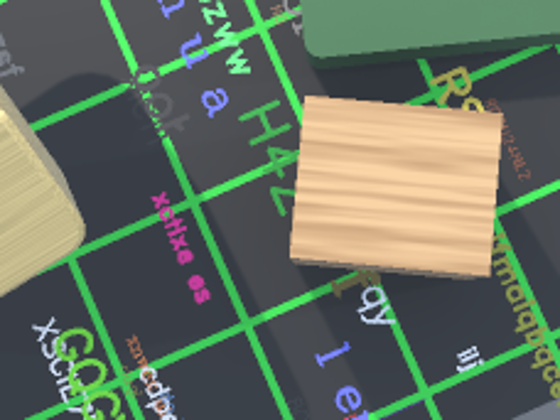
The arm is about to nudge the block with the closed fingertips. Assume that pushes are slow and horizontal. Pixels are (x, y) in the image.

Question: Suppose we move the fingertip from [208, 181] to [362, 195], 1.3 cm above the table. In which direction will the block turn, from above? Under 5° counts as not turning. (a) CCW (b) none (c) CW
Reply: b
